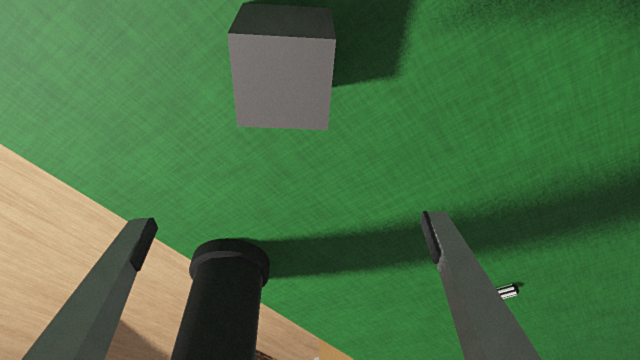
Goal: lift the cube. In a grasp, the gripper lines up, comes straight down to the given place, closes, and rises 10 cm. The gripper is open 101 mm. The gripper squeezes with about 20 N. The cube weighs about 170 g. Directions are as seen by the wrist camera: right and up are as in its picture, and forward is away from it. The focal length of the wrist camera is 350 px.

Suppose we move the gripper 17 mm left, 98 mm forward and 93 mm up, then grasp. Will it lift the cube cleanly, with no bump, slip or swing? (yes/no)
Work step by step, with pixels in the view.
Open fingertips: [199, 63] and [352, 60]
Their height above the table: 23 mm
Way in: clear.
The fingers overlap it by 35 mm from their tips.
Width at the pads: 57 mm
Once gripped, the pads press on it head-on.
Weight: about 170 g
Center of mass: [284, 66], 1 mm horizontally from the middle of where it's gripped
The pads can hold that.
Answer: yes

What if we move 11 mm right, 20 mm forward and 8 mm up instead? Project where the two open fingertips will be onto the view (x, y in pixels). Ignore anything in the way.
[204, 197] and [433, 192]

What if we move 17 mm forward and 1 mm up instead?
[174, 214] and [409, 209]

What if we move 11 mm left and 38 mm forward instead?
[170, 212] and [375, 207]

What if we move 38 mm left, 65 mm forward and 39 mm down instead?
[142, 277] and [320, 273]
